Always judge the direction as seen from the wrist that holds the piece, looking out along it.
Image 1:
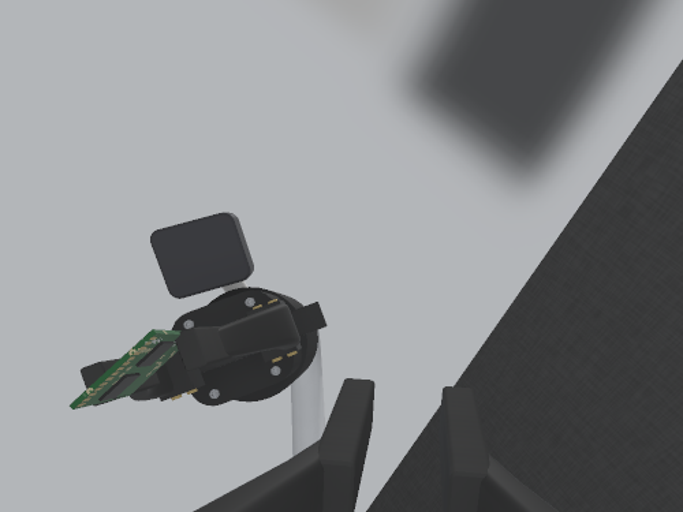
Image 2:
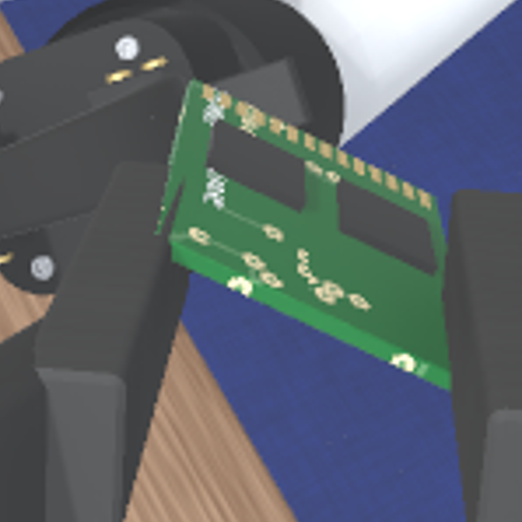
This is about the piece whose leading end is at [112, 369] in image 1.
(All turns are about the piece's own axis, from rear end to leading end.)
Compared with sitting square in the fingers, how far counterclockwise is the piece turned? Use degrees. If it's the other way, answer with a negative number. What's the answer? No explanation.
-23.9

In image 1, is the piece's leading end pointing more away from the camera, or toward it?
Toward

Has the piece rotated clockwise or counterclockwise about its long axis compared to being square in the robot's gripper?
Clockwise
